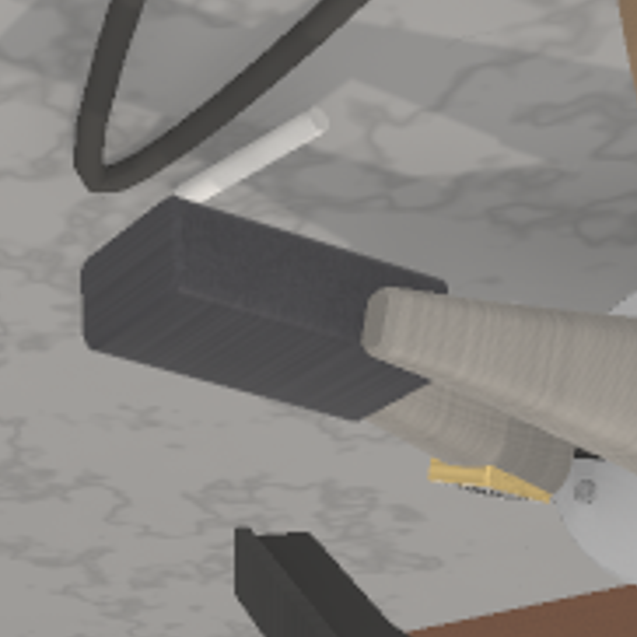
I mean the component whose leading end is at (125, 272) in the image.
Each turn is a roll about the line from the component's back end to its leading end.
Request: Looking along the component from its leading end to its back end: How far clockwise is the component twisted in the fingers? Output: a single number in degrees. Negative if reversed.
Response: -24
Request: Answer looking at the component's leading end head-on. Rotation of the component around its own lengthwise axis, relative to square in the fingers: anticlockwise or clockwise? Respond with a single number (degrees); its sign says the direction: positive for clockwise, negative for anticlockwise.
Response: -24
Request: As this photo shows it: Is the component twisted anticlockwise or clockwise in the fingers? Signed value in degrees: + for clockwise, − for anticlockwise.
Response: -24
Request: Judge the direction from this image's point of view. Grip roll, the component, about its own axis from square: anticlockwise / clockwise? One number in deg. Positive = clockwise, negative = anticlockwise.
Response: -24
